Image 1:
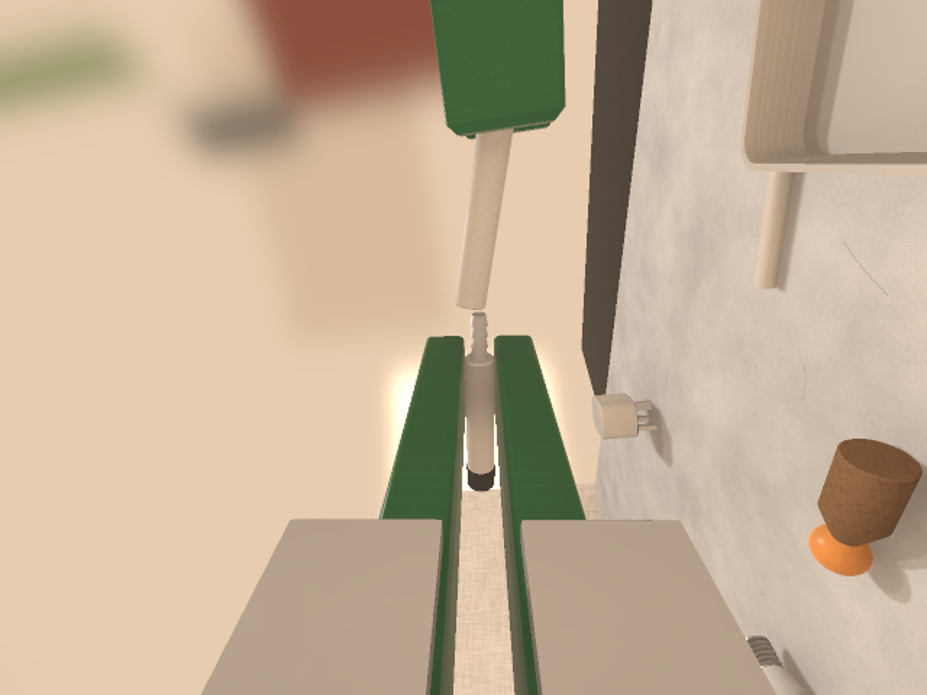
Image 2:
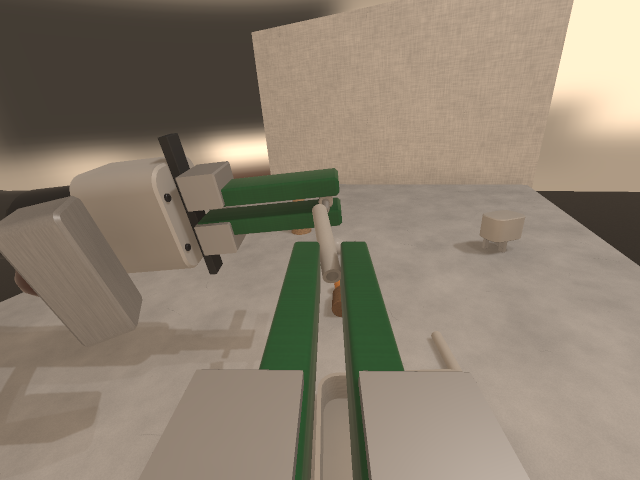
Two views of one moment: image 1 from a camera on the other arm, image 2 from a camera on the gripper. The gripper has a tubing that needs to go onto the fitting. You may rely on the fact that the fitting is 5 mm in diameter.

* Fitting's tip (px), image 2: [325, 210]
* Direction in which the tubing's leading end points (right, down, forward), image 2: [-0.11, -0.61, 0.78]
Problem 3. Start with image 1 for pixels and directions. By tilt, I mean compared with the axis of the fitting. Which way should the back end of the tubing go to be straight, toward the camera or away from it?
Toward the camera, by 7°.
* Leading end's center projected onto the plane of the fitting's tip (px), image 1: [469, 318]
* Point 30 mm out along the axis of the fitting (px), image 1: [477, 197]
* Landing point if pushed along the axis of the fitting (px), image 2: [319, 207]
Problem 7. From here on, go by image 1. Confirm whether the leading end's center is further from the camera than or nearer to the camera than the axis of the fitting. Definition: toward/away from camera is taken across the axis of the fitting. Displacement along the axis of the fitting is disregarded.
Nearer
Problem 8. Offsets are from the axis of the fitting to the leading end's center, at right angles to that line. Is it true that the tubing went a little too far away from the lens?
No
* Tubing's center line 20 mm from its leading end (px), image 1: [481, 226]
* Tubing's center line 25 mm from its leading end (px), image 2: [324, 236]
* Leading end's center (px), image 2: [319, 210]
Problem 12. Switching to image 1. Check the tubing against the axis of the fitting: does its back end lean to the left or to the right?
Right
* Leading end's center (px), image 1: [469, 305]
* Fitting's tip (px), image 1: [478, 314]
